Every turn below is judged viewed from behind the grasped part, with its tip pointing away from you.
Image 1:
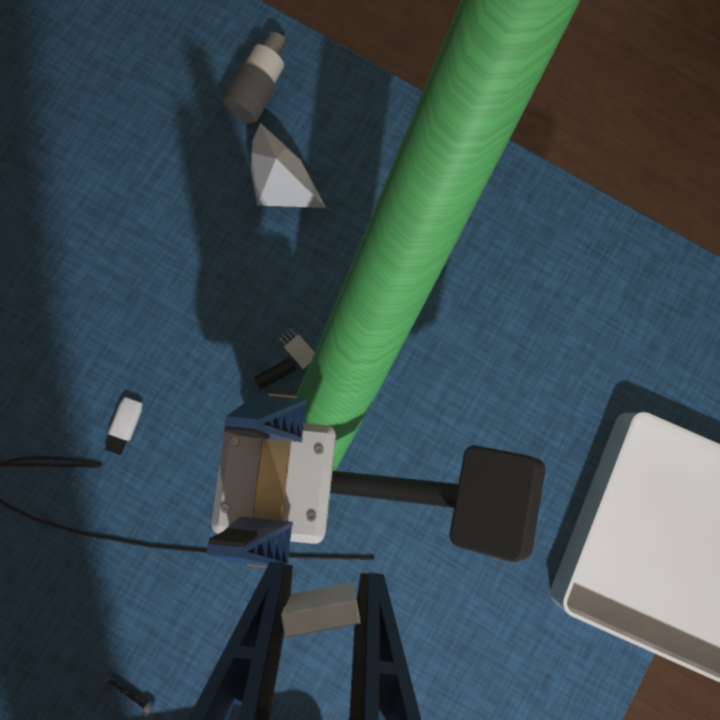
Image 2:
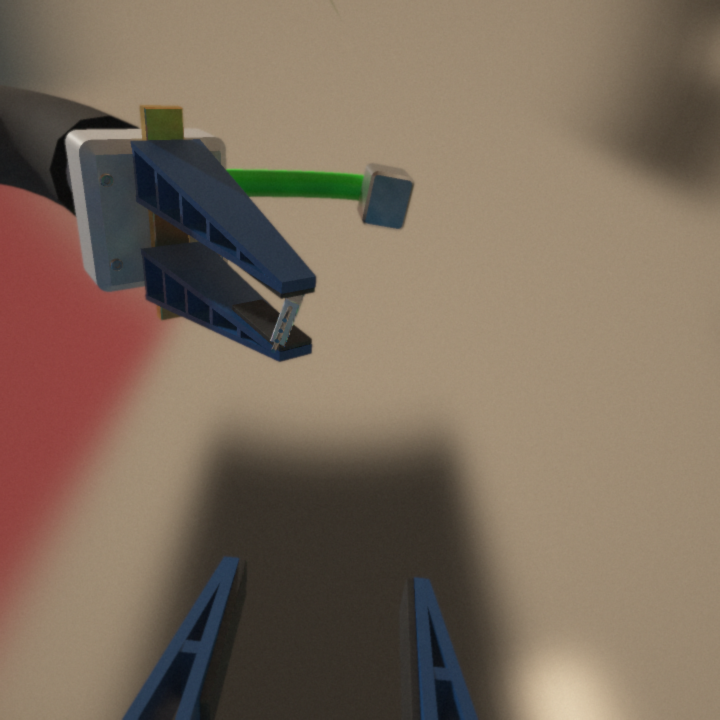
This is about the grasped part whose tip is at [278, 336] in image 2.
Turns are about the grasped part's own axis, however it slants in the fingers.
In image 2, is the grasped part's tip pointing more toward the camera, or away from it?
Toward
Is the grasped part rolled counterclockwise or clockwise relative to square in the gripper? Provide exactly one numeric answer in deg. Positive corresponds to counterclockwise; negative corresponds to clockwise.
16.1
